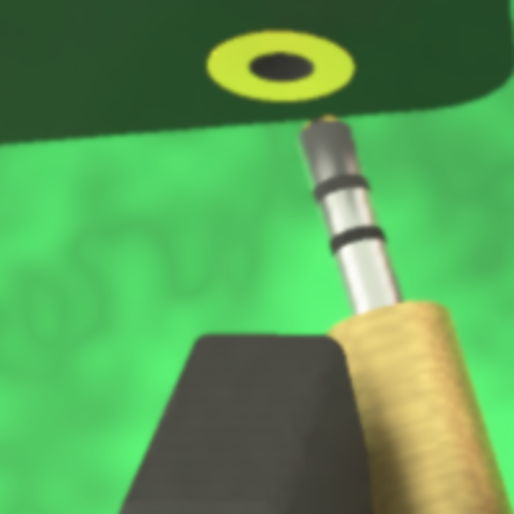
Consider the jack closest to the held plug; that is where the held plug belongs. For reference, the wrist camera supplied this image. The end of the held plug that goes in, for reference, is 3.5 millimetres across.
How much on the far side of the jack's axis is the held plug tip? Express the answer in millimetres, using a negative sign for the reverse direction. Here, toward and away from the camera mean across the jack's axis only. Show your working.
Leading end at [321, 127], jack at [281, 67]
Gap along the axis ≈ 4.6 mm
Pushed straight in, it lands at [315, 59]
Its miss has a component of 7.1 px nearer to the camera
Scale that way ≈ 7.65 px/mm
Offset = 7.1 / 7.65 = 0.9 mm
Answer: -0.9
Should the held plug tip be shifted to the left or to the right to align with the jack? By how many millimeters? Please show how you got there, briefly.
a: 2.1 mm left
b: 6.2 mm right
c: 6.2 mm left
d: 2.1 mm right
Leading end at [321, 127], jack at [281, 67]
Gap along the axis ≈ 4.6 mm
Pushed straight in, it lands at [315, 59]
Its miss has a component of 34.8 px to the right
Scale that way ≈ 16.31 px/mm
Offset = 34.8 / 16.31 = 2.1 mm
Answer: a
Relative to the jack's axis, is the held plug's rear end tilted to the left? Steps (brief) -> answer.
Leading end at [321, 127]
20 mm back along its center line: [413, 420]
If it were straight, that would be at [349, 432]
The difference has a component of 65.2 px to the right
At about 16.74 px/mm, that's 65.2 / 16.74 = 3.9 mm
Its rear end leans asin(3.9 / 20) = 11° that way, so its leading end points to the left
Answer: no
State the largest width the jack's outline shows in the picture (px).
68
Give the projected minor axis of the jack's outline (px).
31
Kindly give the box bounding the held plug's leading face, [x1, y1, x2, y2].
[302, 117, 340, 137]
